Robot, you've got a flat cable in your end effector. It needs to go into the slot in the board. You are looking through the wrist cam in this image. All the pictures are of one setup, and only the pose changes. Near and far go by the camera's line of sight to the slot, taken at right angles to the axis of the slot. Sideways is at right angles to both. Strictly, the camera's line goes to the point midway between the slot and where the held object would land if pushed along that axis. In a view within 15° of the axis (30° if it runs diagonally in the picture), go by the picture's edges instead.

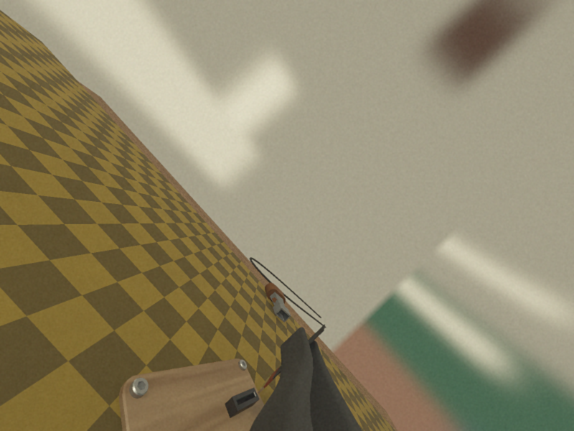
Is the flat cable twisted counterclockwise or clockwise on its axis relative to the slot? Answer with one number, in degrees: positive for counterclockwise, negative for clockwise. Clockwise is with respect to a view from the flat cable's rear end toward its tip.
+14

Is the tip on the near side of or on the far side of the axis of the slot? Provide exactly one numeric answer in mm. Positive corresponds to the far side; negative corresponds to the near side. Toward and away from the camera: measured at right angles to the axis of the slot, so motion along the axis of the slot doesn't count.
+2.3
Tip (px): (263, 385)

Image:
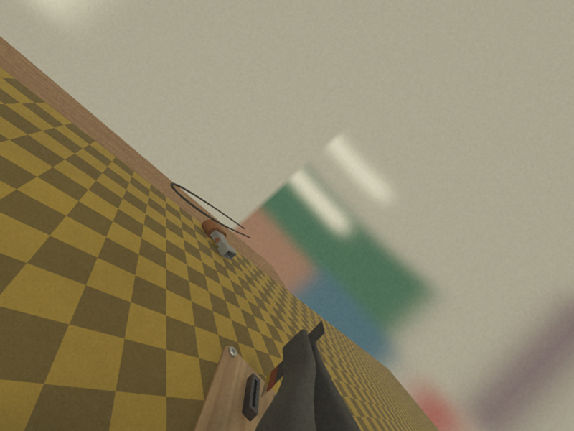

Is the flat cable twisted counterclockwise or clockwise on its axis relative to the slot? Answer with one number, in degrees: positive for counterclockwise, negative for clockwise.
-12

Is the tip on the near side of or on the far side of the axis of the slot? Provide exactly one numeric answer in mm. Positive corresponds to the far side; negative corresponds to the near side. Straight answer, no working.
-1.4
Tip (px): (264, 386)
